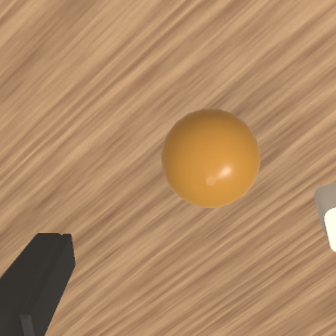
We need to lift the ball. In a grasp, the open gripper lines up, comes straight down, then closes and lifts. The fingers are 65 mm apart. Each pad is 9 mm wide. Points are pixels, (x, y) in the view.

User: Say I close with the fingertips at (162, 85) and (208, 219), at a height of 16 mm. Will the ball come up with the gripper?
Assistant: Yes
